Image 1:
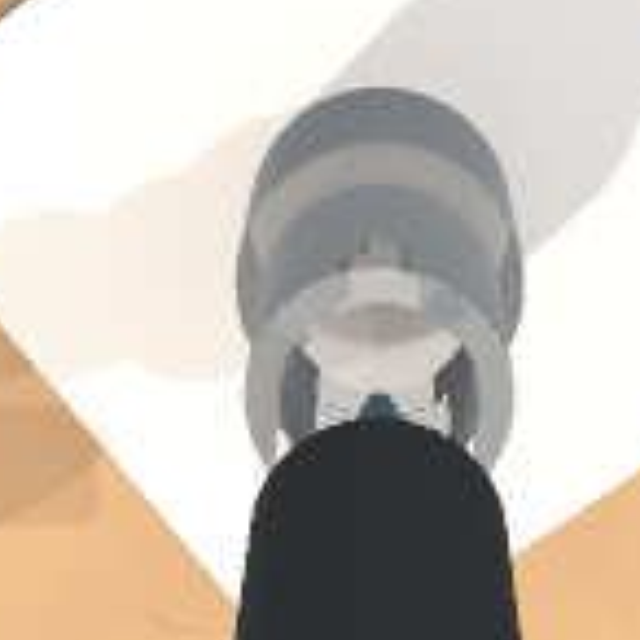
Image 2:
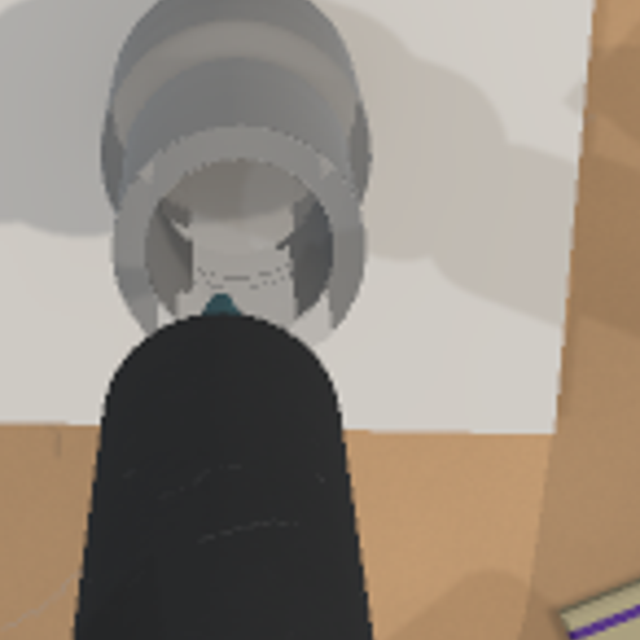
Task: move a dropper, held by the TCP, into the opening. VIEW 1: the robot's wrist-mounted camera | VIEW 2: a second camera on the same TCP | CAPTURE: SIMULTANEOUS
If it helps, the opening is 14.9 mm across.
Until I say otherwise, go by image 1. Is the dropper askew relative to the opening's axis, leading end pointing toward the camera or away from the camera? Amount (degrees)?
0°
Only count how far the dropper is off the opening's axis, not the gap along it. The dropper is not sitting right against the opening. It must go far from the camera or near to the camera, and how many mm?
Far from the camera, by 2.3 mm.
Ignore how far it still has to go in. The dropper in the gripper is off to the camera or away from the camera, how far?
To the camera, 2.3 mm.
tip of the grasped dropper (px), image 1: (379, 404)
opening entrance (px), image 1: (379, 400)
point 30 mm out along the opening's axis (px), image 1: (378, 553)
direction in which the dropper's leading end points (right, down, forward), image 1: [0.00, -0.41, 0.91]
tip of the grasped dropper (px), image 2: (220, 305)
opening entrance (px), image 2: (239, 251)
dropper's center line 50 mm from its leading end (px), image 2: (222, 585)
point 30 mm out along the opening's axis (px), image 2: (243, 380)
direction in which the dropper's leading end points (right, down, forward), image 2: [0.00, -0.41, 0.91]
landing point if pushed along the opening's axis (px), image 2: (220, 274)
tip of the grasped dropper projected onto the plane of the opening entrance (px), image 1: (379, 370)
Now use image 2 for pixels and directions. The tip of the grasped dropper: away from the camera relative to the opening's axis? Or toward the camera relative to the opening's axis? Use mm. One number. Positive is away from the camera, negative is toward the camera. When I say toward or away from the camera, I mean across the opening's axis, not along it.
1.8
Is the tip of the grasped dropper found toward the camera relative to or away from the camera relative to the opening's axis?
away
